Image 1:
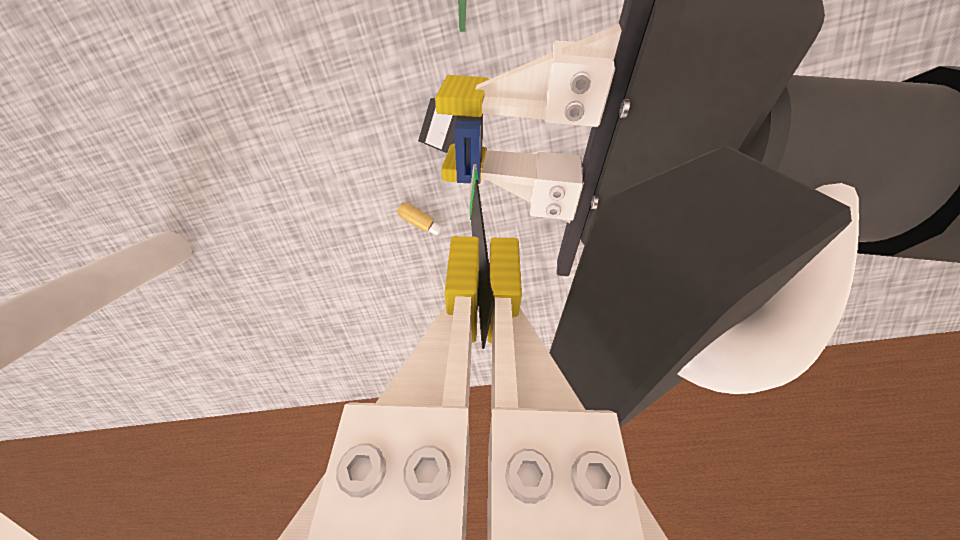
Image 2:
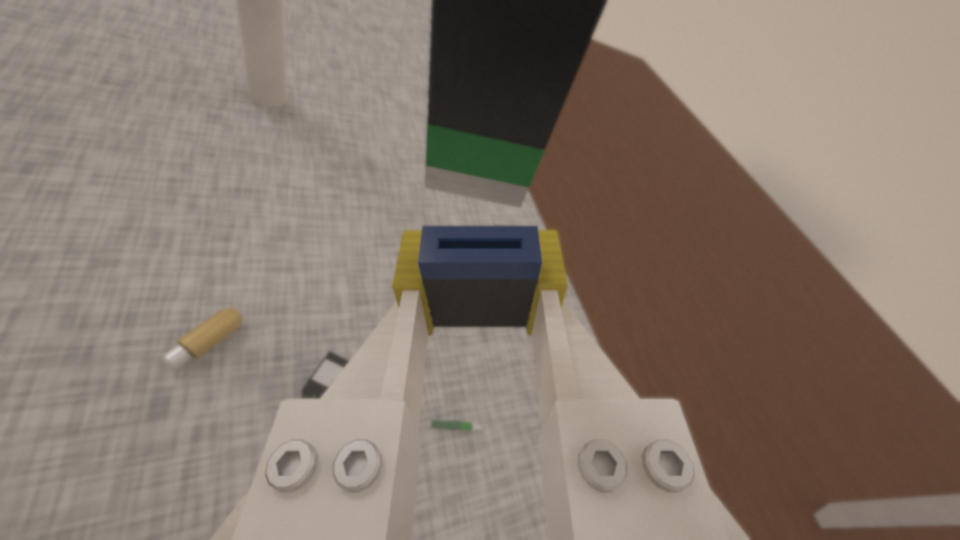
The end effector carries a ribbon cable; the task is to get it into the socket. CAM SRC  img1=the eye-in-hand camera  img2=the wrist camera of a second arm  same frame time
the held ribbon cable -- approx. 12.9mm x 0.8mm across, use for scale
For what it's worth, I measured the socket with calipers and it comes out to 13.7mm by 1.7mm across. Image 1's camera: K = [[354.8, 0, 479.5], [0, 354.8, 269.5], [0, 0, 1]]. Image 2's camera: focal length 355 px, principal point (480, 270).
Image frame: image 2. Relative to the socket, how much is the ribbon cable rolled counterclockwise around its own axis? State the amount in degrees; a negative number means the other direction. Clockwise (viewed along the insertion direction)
-7
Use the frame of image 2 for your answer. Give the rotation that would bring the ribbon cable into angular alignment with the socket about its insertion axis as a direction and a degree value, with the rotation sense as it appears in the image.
anticlockwise 7 deg
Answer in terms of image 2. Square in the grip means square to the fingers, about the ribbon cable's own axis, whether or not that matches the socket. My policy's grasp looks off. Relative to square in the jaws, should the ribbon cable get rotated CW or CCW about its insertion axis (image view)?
CCW
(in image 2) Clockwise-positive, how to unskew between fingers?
-6°
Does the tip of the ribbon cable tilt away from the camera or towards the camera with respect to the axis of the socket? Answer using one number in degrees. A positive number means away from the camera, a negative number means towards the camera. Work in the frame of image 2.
7
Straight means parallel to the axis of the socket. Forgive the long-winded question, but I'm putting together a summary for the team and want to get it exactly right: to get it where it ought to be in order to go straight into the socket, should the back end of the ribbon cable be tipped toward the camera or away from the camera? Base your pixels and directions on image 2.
Away
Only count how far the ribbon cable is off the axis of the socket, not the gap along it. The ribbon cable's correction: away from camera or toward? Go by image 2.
Away from the camera.
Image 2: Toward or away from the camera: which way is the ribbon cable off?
Toward the camera
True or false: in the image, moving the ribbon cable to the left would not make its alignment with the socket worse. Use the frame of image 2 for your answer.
False
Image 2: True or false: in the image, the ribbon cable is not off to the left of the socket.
False
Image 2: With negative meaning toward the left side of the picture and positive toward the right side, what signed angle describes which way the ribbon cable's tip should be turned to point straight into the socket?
+9°
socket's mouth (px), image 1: (467, 157)
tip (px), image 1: (472, 184)
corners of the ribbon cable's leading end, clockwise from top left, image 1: (473, 163), (476, 164), (471, 203), (468, 202)
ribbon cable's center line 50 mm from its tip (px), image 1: (485, 300)
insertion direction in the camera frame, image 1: [0.05, -0.76, 0.65]
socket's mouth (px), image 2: (480, 243)
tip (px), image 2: (473, 195)
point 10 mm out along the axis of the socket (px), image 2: (480, 199)
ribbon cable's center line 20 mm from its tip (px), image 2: (508, 39)
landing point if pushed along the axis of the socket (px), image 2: (474, 255)
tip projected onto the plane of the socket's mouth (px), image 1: (475, 160)
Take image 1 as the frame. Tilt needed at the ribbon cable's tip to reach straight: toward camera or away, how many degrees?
Toward, 10°
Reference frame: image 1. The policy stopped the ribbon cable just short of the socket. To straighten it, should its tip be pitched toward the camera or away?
Its tip should be pitched toward the camera.
